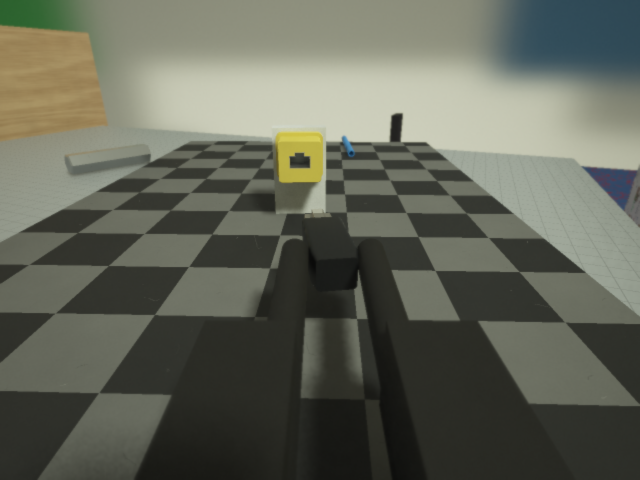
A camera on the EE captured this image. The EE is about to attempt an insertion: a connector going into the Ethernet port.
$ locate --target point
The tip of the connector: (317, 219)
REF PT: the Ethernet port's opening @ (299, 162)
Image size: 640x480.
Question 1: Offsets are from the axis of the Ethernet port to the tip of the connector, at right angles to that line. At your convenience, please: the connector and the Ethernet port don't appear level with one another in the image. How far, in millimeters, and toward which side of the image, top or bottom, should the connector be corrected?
Toward the top, 12.1 mm
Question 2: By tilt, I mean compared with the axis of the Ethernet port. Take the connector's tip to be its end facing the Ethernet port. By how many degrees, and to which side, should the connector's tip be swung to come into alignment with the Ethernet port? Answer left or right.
5 degrees, right
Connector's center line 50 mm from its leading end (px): (336, 271)
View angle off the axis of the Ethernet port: 13 degrees
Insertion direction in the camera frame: [-0.06, -0.40, 0.91]
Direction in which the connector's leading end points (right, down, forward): [-0.14, -0.40, 0.91]
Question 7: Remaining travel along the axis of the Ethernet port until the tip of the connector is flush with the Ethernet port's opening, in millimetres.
Can't tell exactly when looking along the axis: roughly 48 to 73 mm. A side view would help.
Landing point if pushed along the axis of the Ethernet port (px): (311, 181)
